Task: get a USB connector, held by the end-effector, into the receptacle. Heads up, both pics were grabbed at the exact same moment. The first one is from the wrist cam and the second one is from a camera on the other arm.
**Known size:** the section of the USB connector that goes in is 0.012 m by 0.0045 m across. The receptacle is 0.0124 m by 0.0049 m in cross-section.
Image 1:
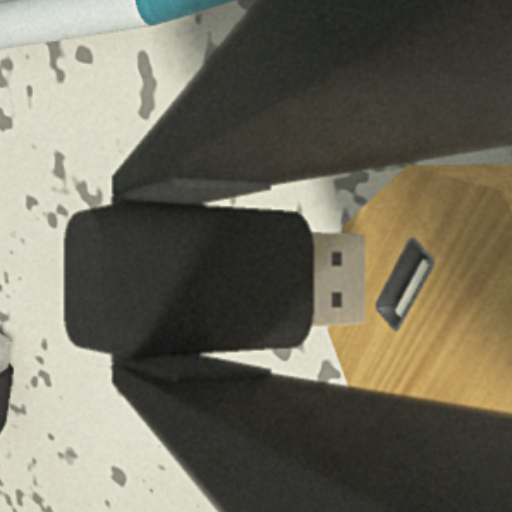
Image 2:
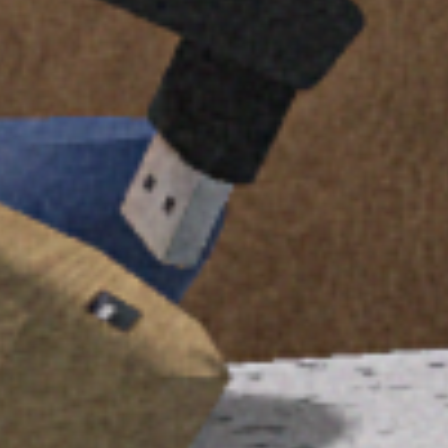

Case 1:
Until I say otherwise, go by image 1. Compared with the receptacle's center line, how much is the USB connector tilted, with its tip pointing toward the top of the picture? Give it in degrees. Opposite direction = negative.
-3
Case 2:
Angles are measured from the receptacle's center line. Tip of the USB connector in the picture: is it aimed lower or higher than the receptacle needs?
lower
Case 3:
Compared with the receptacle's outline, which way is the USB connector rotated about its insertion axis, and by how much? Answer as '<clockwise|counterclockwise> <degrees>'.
counterclockwise 40
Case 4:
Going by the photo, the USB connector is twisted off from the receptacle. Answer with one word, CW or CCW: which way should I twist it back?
CW
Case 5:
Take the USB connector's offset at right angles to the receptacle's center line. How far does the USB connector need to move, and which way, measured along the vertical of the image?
1.4 mm toward the bottom
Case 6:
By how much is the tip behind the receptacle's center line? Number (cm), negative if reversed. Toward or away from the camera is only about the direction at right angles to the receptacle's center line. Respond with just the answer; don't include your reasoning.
-0.15
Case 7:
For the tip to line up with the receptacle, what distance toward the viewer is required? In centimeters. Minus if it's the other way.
-0.15
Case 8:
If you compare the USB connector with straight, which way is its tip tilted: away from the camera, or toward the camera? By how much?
Away from the camera, 10 degrees
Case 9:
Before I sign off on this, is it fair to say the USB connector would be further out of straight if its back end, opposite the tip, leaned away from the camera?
No
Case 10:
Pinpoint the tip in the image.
[352, 279]
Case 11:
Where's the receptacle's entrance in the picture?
[403, 285]
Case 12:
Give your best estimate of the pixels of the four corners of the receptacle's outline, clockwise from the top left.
[411, 239], [432, 261], [395, 328], [377, 306]
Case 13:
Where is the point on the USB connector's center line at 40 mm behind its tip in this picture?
[102, 279]
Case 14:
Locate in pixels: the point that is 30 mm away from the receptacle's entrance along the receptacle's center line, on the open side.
[221, 302]
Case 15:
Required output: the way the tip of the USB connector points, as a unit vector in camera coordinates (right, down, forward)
[0.80, 0.00, 0.60]
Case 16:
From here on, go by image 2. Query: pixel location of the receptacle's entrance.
[114, 311]
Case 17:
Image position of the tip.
[155, 240]
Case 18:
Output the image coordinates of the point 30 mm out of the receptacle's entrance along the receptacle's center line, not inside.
[247, 92]
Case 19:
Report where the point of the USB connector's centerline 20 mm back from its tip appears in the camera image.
[227, 88]
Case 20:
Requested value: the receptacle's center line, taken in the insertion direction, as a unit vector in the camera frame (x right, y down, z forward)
[-0.53, 0.85, 0.06]
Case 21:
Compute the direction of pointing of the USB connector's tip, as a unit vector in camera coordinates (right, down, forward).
[-0.45, 0.86, 0.23]
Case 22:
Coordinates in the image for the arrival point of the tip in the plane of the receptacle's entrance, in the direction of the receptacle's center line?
[110, 314]
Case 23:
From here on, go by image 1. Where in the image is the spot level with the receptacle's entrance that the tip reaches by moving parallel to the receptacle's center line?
[409, 274]
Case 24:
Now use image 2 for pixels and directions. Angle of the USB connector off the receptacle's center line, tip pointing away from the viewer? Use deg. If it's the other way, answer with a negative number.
9
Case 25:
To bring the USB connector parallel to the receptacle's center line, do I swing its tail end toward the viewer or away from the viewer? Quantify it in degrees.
away, 9 degrees
